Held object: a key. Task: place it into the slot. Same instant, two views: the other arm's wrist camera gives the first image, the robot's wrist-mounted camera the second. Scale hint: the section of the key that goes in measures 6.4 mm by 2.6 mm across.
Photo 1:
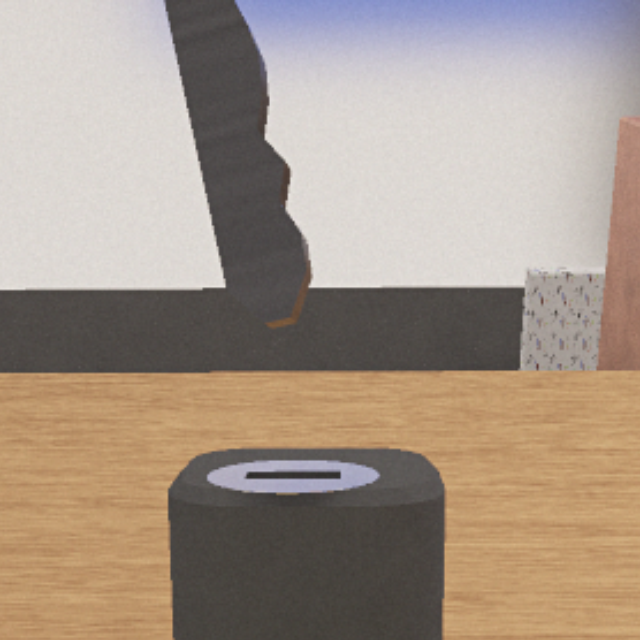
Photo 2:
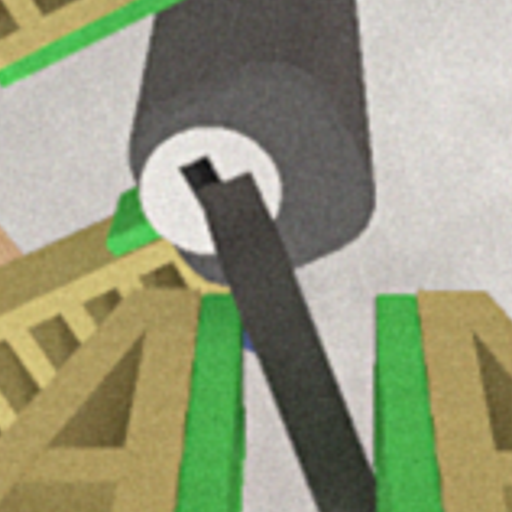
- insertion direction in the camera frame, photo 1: [0.01, 0.97, 0.25]
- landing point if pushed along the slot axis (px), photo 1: (283, 465)
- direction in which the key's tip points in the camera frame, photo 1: [0.21, 0.98, 0.01]
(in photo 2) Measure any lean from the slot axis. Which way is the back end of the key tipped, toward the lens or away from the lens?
Toward the lens
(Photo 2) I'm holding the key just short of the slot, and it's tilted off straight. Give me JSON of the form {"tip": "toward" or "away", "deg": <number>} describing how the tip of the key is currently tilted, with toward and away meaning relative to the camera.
{"tip": "away", "deg": 17}
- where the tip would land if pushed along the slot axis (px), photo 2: (246, 164)
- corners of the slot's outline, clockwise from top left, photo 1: (247, 472), (340, 471), (340, 479), (244, 480)
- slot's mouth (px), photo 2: (210, 191)
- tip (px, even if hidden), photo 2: (243, 223)
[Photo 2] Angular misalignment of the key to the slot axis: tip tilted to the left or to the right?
left
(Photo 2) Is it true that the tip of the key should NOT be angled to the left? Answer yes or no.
yes
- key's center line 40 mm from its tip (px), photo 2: (297, 368)
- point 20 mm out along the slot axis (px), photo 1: (289, 185)
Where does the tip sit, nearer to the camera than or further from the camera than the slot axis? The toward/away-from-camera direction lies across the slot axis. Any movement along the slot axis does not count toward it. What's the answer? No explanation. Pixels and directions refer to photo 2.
nearer
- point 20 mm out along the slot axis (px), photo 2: (199, 313)
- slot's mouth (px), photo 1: (293, 475)
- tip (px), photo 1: (281, 323)
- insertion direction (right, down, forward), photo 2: [0.02, -0.37, 0.93]
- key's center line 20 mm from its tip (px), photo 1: (223, 53)
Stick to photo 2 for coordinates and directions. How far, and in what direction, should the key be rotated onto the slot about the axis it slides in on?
7 degrees counterclockwise
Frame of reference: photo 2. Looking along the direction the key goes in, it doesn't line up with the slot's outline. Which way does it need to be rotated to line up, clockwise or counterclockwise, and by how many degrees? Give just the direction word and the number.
counterclockwise 7
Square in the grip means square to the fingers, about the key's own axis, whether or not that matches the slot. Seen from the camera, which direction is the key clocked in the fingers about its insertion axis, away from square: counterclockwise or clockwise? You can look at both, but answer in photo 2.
counterclockwise
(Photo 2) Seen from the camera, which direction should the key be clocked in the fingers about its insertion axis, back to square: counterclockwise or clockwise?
clockwise
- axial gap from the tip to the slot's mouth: 10.6 mm
